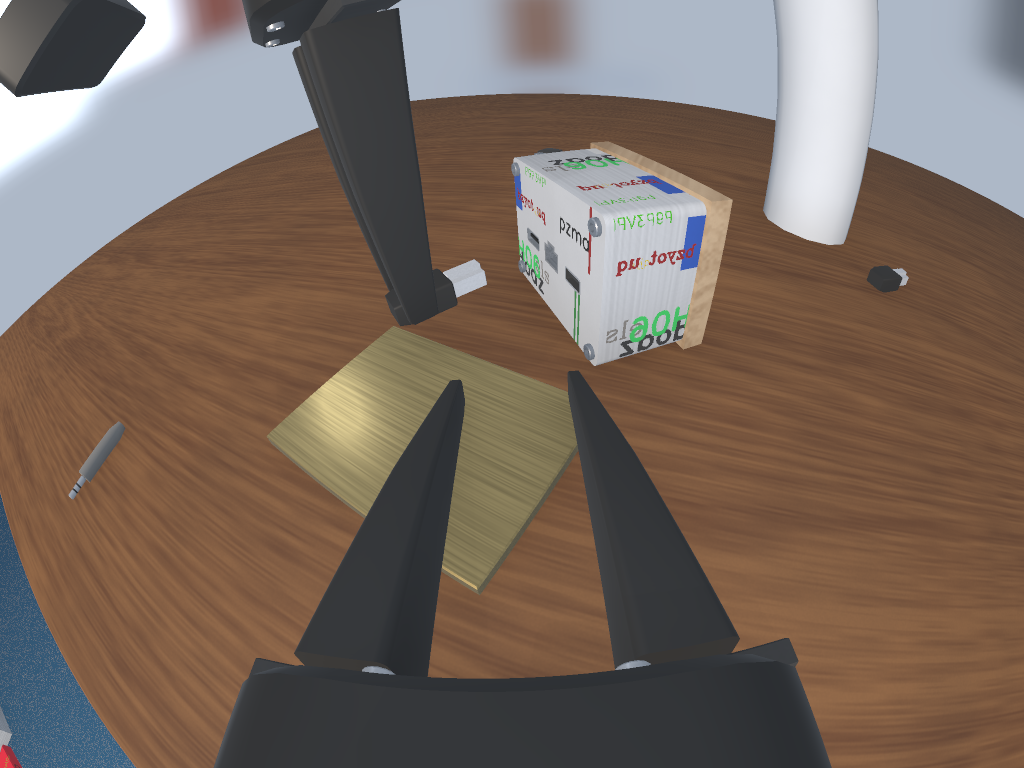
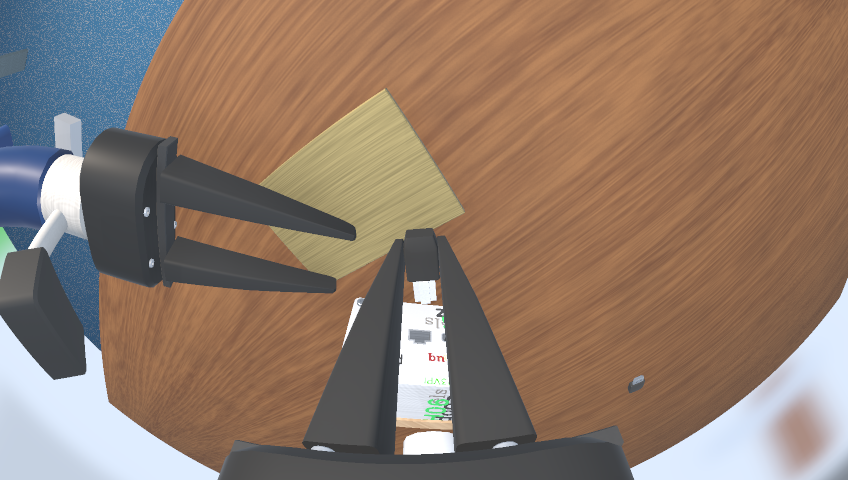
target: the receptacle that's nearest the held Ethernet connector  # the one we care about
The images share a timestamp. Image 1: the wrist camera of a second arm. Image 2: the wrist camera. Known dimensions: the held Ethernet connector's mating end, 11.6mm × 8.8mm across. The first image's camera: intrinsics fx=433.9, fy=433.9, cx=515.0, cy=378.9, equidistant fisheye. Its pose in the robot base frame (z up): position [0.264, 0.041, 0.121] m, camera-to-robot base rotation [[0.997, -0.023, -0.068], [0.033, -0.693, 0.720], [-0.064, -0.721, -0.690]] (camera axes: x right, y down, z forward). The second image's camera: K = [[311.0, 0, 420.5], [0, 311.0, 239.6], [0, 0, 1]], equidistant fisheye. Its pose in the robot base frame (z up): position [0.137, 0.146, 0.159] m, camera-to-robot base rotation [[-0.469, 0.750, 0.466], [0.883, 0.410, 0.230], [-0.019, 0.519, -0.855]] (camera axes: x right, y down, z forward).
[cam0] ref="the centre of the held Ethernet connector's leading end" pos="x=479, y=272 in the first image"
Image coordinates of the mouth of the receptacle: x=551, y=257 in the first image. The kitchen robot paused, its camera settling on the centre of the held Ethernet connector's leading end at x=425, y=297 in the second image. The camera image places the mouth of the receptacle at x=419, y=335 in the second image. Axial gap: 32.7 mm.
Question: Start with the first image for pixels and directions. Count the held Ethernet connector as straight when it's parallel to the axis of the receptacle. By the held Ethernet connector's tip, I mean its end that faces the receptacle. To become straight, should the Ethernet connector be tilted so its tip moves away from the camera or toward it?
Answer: It should be tilted so its tip moves toward the camera.

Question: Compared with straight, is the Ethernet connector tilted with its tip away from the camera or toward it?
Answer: It's tilted with its tip away from the camera.

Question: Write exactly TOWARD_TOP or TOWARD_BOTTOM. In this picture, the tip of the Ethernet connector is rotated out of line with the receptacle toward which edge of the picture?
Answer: TOWARD_TOP

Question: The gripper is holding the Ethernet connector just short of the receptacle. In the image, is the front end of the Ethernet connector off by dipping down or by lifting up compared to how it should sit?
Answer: up

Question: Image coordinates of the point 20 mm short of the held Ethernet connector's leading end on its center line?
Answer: x=436, y=290

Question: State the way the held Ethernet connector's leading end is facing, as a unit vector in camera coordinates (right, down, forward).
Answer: [0.85, -0.44, 0.29]

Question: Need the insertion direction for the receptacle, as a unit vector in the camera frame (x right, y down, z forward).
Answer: [0.94, -0.28, 0.20]

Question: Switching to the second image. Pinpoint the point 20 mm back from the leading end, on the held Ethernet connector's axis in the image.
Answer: x=422, y=267

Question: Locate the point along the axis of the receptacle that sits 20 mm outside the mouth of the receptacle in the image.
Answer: x=423, y=313

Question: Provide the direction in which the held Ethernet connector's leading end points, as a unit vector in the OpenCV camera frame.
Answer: [0.09, 0.88, 0.46]

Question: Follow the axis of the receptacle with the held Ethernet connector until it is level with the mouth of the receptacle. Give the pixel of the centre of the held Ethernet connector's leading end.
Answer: x=419, y=336

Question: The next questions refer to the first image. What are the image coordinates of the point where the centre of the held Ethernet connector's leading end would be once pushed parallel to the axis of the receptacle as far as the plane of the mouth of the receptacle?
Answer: x=551, y=256

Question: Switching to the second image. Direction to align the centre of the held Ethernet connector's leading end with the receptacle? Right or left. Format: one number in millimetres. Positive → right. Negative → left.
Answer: 0
